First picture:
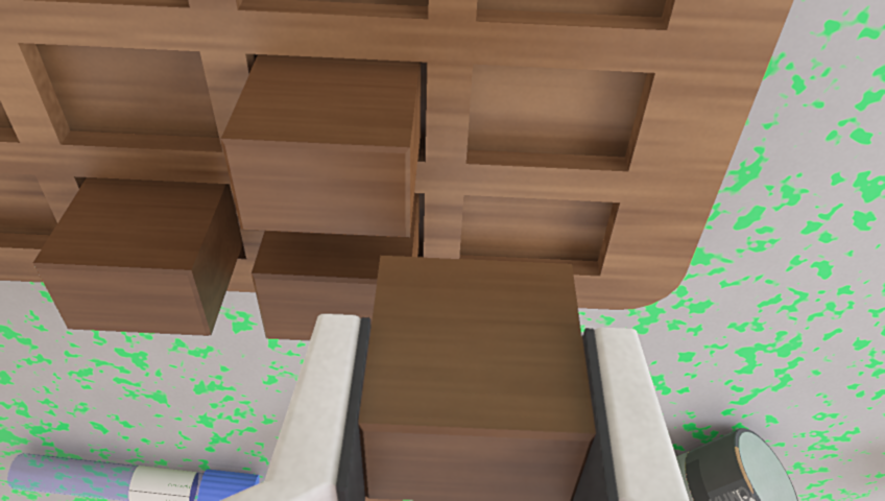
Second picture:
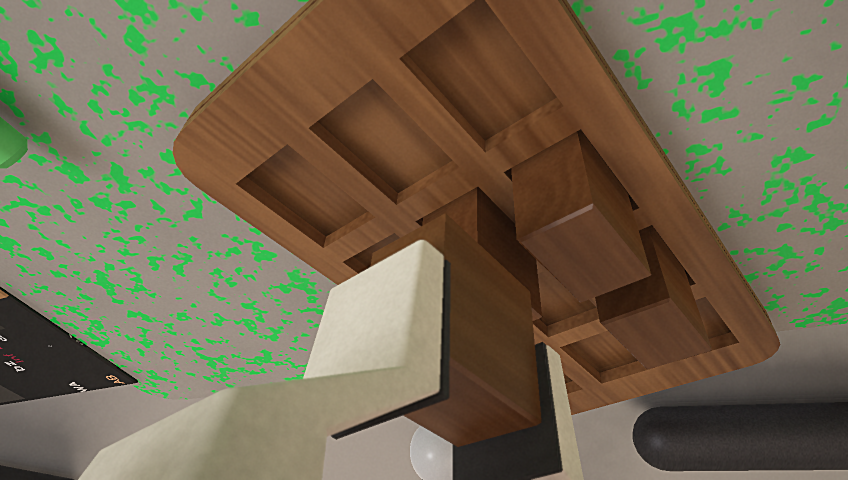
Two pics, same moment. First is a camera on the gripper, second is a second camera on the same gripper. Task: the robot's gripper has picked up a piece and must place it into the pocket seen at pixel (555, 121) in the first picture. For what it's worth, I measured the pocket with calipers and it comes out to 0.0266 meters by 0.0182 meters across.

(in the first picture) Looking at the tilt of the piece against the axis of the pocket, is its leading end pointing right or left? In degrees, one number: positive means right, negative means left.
0
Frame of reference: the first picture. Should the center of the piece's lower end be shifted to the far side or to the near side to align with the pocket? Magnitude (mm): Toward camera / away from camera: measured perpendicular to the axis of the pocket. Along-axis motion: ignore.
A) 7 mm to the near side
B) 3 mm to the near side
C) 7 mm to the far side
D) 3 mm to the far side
A
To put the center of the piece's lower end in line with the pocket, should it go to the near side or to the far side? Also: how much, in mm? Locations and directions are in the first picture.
7 mm to the near side
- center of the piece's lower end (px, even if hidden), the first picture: [472, 298]
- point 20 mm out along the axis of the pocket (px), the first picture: [566, 205]
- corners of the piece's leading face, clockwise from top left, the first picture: [385, 255], [566, 263], [550, 336], [387, 328]
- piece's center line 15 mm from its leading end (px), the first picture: [472, 391]
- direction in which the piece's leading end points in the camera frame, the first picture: [0.03, -0.70, 0.72]
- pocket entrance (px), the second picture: [385, 148]
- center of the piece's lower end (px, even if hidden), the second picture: [453, 270]
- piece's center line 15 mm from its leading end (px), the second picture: [451, 344]
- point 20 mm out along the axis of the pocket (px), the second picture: [373, 216]
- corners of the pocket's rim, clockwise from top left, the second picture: [308, 128], [372, 78], [459, 167], [396, 204]
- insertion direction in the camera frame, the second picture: [0.05, -0.72, 0.69]
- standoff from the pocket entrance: 29 mm
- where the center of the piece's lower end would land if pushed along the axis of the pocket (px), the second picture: [456, 163]
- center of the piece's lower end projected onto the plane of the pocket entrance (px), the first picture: [473, 165]
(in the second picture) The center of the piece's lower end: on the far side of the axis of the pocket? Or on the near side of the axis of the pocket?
far side
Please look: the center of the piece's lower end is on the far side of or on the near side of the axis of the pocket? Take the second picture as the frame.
far side
